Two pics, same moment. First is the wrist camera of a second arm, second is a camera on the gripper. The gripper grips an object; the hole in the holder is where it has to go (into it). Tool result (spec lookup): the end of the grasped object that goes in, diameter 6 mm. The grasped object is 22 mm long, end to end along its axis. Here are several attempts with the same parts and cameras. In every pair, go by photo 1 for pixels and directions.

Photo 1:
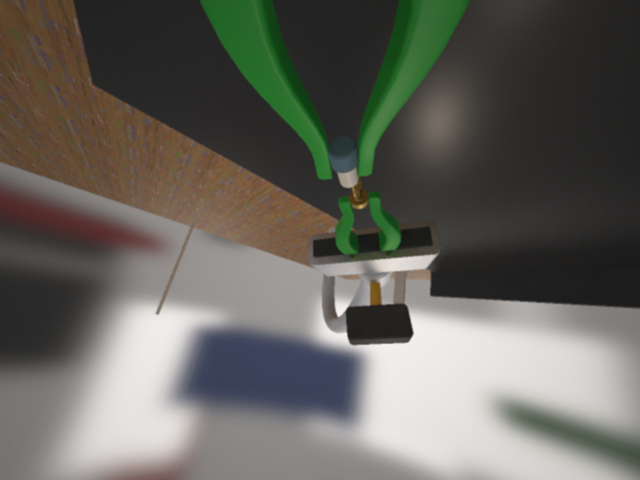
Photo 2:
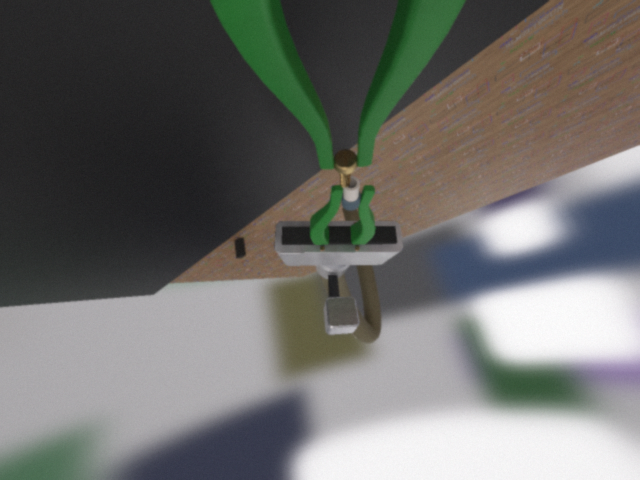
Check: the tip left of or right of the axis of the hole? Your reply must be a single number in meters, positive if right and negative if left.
0.004

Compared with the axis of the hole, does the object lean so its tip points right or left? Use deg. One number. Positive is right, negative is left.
1

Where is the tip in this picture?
(355, 178)

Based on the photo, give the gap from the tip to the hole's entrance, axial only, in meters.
0.000 m

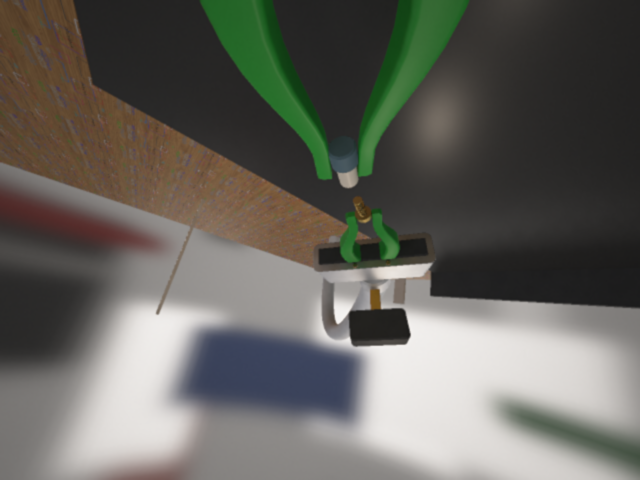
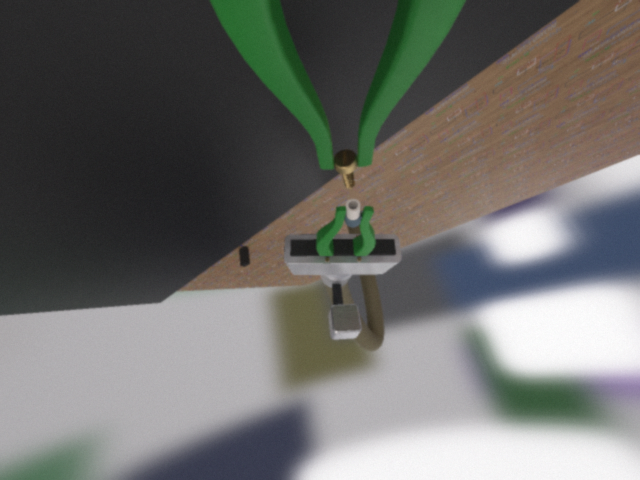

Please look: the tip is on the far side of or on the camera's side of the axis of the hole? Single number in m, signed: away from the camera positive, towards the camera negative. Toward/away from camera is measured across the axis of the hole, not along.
0.001

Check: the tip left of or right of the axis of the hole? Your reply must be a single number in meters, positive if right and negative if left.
0.002

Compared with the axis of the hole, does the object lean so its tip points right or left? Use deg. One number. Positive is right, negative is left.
-6

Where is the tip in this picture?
(357, 200)

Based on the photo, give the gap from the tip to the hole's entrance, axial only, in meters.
0.023 m

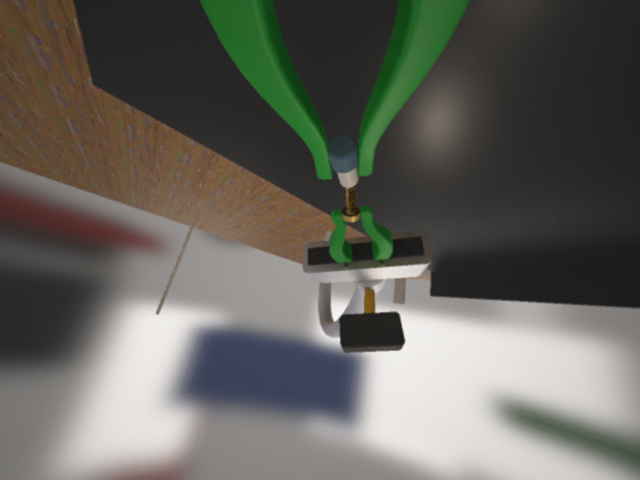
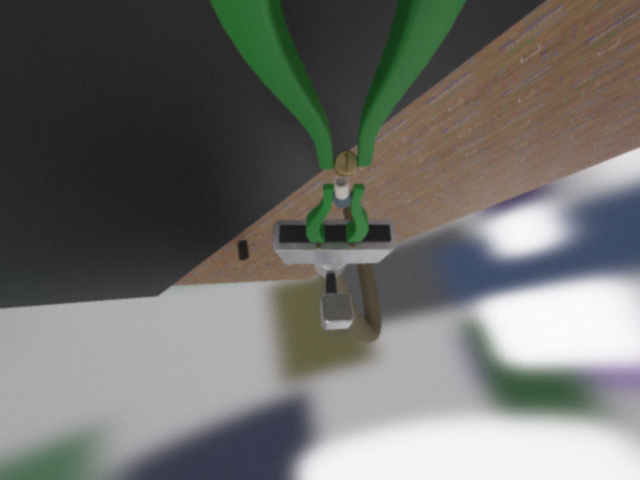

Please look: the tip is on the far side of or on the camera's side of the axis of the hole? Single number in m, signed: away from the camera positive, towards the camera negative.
0.001

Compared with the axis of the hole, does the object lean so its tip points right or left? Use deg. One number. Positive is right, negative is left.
12

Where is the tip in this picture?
(351, 185)

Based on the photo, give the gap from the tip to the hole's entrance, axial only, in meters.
0.008 m

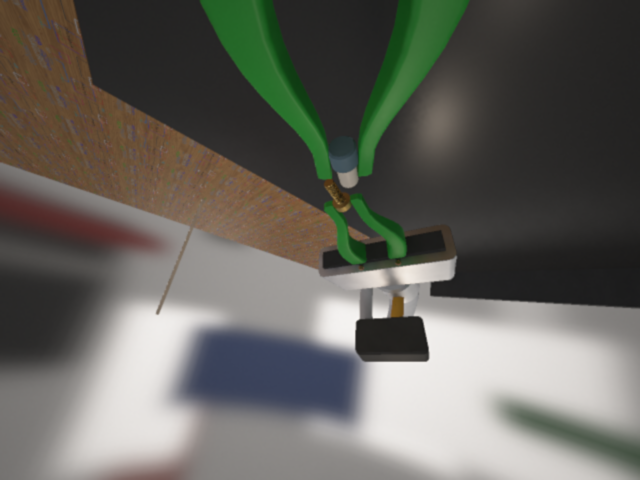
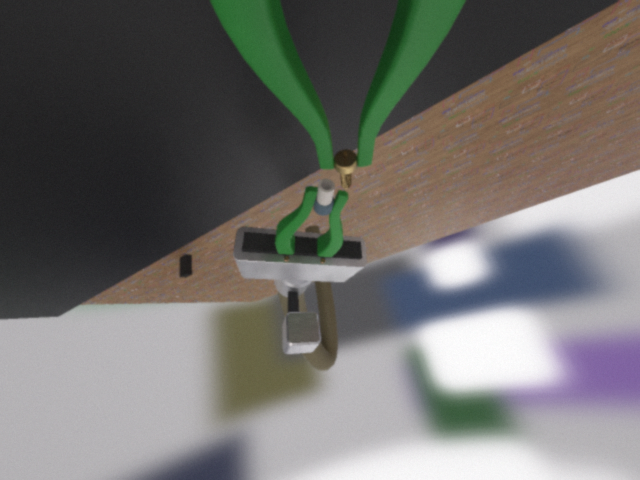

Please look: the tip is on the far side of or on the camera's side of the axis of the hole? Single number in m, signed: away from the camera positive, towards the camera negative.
0.003

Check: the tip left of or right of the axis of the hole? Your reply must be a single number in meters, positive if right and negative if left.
-0.011

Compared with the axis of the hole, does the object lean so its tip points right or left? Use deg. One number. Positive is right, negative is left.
-11

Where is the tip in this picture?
(328, 182)

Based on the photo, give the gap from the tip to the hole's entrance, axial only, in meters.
0.001 m

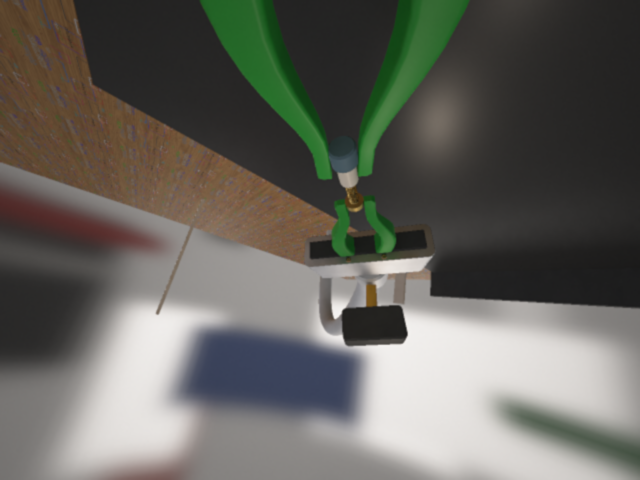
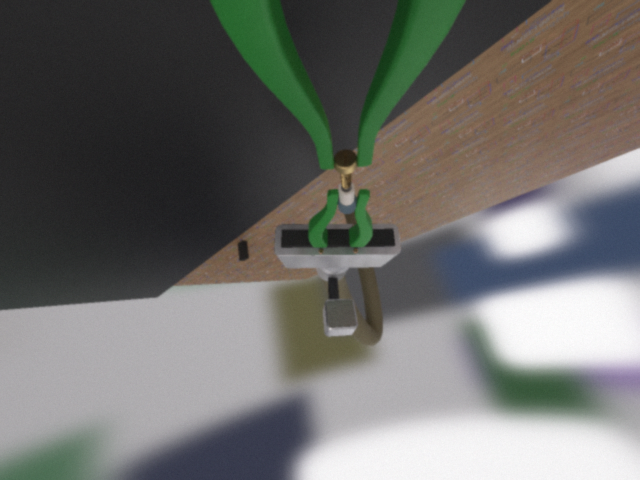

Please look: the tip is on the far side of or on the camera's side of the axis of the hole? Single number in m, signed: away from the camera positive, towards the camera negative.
0.000

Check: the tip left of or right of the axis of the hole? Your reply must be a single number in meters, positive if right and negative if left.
0.000

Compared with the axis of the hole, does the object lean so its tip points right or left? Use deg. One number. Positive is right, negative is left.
0

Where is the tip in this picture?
(350, 183)

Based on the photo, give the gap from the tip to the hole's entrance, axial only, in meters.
0.004 m

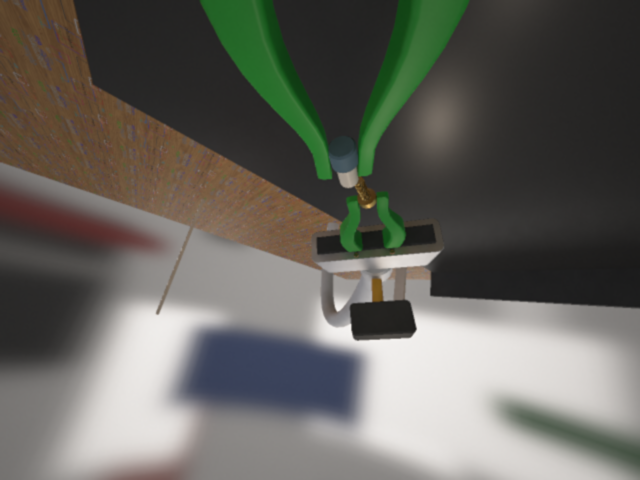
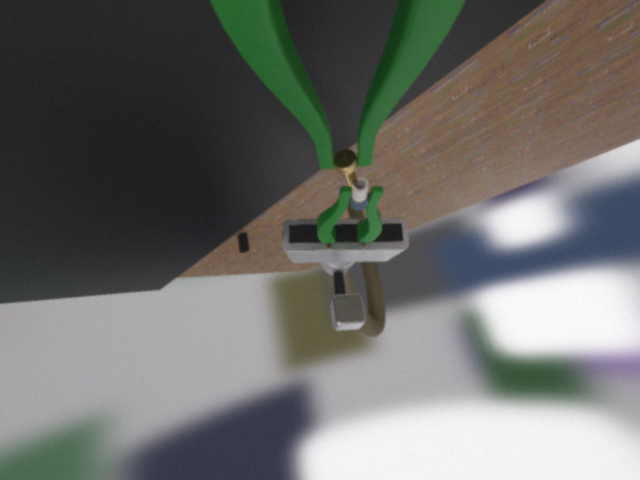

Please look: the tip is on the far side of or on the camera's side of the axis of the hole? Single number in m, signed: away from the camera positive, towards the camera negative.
0.000

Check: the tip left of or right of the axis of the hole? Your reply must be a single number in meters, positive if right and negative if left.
0.004

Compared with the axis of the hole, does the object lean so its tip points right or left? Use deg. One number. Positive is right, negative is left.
-10

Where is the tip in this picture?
(357, 180)

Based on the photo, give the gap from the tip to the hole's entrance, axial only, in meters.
0.002 m
